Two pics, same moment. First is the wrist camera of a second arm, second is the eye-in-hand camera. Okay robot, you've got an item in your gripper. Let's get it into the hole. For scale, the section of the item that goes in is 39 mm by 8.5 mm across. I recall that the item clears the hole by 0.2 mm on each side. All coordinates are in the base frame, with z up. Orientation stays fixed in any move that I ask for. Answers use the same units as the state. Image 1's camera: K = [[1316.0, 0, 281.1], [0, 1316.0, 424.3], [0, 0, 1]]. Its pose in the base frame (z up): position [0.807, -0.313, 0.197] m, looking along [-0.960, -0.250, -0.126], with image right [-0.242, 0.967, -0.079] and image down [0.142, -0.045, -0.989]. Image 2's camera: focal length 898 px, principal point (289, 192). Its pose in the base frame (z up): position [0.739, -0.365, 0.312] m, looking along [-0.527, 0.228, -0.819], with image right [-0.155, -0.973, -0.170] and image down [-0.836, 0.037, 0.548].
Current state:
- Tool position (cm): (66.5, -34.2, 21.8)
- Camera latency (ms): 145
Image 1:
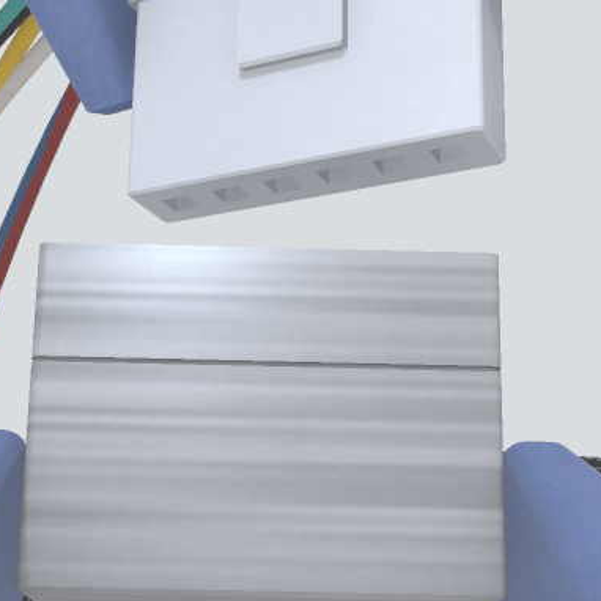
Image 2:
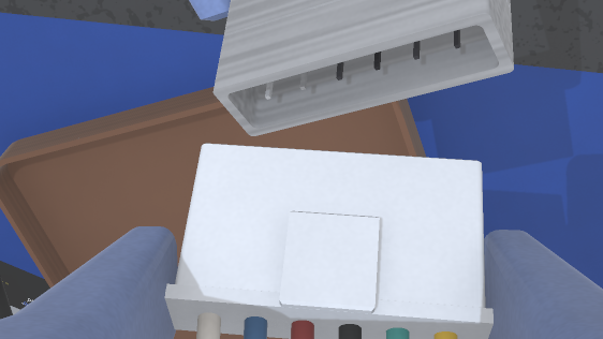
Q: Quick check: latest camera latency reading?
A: 145 ms
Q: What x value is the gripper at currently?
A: 66.5
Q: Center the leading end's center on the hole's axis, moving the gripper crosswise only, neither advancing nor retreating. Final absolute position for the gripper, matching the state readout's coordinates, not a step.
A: (67.0, -34.5, 22.0)
